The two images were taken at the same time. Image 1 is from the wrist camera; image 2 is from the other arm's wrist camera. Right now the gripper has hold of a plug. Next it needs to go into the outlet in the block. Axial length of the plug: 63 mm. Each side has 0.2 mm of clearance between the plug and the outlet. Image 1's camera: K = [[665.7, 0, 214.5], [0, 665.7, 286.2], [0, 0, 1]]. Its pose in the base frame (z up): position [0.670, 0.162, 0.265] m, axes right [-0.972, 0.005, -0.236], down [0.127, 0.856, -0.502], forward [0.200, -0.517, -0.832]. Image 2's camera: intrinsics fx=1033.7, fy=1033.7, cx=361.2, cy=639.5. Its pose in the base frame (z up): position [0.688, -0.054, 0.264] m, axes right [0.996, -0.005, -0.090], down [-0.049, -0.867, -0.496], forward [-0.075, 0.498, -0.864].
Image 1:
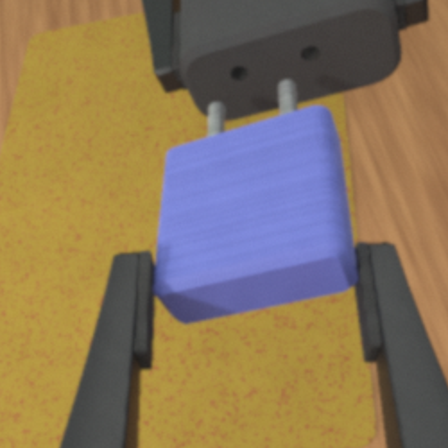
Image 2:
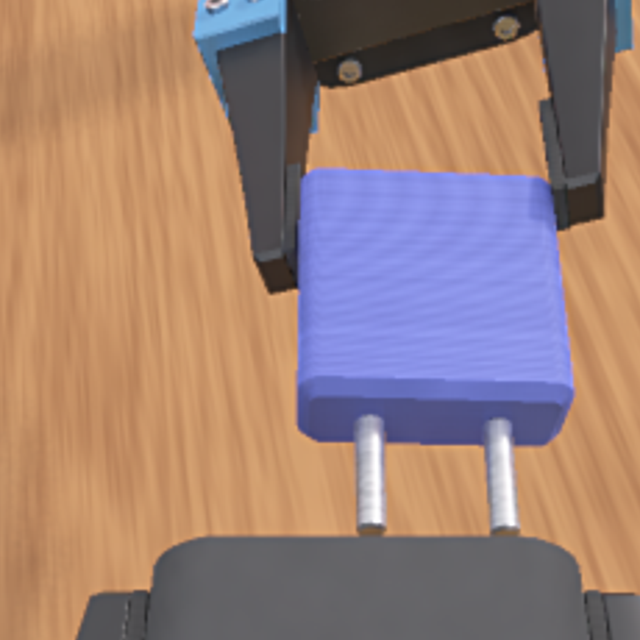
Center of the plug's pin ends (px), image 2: (438, 534)
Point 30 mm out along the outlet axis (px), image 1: (281, 152)
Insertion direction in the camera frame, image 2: [0.00, 0.86, -0.51]

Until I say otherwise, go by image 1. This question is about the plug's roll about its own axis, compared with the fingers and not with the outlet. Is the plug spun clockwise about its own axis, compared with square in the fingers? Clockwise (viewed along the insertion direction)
No
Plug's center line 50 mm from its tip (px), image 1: (253, 243)
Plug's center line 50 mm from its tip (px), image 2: (426, 261)

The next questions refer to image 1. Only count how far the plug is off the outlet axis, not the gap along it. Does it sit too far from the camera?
Yes.

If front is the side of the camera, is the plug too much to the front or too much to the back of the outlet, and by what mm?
Too much to the back, 3.0 mm.
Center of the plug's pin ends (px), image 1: (251, 96)
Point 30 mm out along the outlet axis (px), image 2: (387, 410)
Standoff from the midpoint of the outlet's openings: 7.9 mm

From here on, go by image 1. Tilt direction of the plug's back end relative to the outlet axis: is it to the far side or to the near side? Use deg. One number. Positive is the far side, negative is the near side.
-7.2
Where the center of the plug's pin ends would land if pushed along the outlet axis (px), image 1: (250, 74)
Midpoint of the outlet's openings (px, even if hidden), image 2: (390, 574)
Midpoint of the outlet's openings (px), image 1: (274, 63)
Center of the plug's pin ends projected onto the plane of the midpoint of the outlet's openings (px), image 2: (440, 580)
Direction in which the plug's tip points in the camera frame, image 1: [0.03, -0.80, 0.60]

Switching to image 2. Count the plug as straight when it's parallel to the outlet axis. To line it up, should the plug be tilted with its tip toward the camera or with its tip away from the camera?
Tilt it 7.3° with its tip toward the camera.
